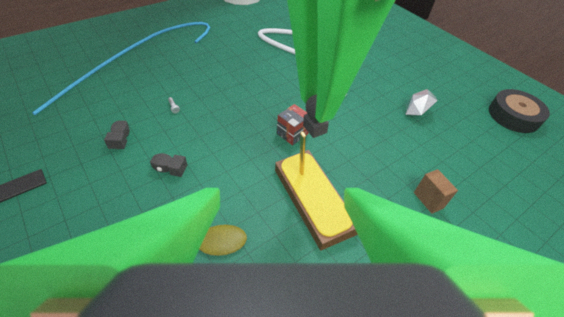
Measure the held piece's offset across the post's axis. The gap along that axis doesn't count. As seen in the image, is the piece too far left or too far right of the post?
Too far right
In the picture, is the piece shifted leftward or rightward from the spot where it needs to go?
It's shifted rightward.
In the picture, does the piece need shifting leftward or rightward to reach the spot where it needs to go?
It needs shifting leftward.
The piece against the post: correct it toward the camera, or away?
away
